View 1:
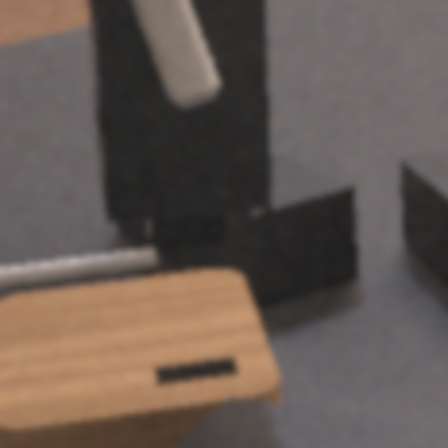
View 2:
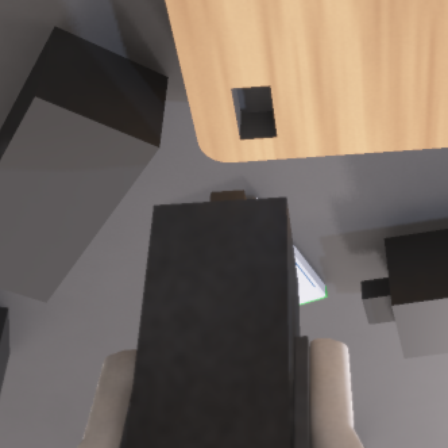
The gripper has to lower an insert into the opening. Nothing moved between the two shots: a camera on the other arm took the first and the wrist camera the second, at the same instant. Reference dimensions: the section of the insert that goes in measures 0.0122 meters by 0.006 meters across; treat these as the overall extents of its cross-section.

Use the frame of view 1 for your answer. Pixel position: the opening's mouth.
[196, 370]
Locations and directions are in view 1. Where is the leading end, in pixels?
[186, 240]
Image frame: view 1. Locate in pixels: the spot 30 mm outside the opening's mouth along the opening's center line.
[181, 206]
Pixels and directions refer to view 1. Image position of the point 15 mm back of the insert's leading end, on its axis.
[182, 153]
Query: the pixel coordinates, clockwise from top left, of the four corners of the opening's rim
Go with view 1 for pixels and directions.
[153, 367], [234, 356], [239, 374], [157, 386]
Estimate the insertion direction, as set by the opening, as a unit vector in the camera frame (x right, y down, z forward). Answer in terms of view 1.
[0.04, 0.95, 0.32]
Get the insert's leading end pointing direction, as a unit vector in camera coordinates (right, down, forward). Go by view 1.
[0.00, 0.95, 0.32]
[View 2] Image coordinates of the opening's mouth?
[254, 113]
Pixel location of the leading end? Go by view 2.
[232, 211]
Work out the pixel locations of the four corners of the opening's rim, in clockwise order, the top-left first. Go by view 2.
[230, 88], [270, 85], [277, 137], [239, 140]
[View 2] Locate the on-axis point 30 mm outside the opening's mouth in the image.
[252, 230]
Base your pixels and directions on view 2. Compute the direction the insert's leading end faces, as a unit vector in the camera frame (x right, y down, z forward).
[-0.01, -0.77, 0.64]
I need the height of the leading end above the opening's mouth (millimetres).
25.3
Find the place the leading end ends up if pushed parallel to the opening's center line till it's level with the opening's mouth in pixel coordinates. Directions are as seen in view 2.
[236, 115]
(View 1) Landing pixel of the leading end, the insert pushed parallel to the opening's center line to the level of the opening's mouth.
[199, 379]
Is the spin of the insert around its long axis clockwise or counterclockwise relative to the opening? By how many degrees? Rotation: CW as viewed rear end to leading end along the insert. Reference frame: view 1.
0.0°
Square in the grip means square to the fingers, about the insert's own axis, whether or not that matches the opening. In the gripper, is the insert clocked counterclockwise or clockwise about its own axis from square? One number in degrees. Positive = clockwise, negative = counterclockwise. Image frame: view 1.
0.0
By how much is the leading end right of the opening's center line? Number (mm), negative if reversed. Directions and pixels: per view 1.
0.3
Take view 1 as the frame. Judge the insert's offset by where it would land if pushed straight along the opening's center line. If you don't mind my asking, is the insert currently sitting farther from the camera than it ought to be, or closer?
closer
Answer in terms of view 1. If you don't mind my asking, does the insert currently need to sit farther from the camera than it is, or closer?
farther
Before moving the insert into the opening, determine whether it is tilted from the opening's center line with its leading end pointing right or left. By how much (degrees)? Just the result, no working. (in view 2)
0.0°
